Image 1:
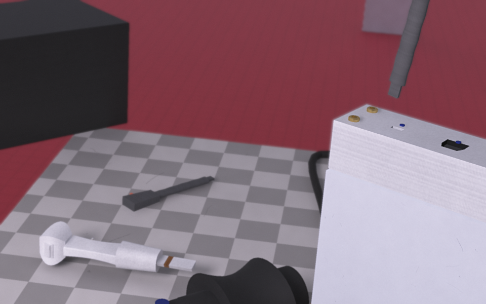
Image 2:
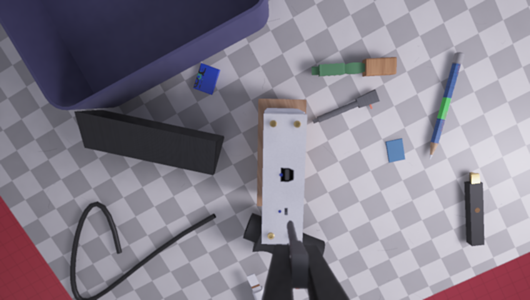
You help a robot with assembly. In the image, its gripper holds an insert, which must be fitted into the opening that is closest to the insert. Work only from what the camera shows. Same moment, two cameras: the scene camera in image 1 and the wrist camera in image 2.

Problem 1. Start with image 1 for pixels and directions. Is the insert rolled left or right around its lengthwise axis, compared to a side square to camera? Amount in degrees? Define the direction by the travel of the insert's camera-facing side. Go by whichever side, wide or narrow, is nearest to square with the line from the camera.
Can't tell exactly from this view: somewhere between 31° left and 11° right. A closer look or another angle would help.
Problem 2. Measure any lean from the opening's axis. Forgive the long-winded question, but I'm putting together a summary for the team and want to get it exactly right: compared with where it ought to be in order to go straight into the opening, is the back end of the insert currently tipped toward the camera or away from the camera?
Toward
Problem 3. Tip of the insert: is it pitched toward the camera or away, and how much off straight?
Away, 4°
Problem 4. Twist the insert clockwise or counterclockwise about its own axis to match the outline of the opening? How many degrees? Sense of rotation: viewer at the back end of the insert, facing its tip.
Can't tell exactly from this view: somewhere between 16° clockwise and 19° counterclockwise. I'd look again from closer, or from another side.
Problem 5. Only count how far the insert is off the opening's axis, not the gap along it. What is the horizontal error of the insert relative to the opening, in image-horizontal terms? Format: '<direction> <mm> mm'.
left 3.0 mm
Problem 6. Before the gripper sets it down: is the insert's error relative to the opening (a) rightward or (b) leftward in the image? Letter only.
b
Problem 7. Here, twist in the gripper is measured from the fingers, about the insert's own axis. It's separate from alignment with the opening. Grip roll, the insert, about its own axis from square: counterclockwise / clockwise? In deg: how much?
Hard to tell from this view: somewhere between 5° clockwise and 31° counterclockwise. A closer look or another angle would help.
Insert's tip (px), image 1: (393, 96)
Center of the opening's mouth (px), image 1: (397, 128)
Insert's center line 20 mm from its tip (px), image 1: (408, 45)
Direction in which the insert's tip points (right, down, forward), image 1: [-0.18, 0.87, 0.47]
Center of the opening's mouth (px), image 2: (286, 211)
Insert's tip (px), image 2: (289, 223)
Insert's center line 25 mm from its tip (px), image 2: (292, 237)
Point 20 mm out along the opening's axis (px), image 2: (287, 225)
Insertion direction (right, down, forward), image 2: [0.03, -0.17, 0.99]
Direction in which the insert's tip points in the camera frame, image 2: [0.03, -0.02, 1.00]
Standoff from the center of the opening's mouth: 12.3 mm
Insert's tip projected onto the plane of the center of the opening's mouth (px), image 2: (288, 215)
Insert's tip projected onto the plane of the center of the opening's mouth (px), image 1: (389, 127)
